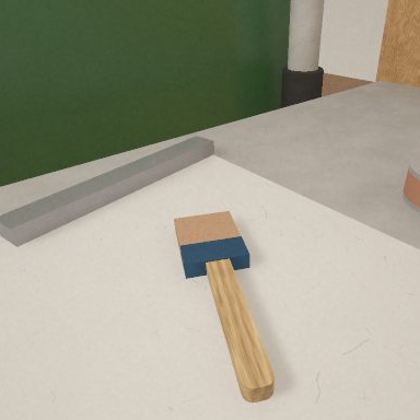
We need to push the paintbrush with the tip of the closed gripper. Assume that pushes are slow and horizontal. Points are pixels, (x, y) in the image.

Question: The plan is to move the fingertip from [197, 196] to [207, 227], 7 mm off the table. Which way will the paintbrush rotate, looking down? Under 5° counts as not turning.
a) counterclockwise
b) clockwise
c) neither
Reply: c
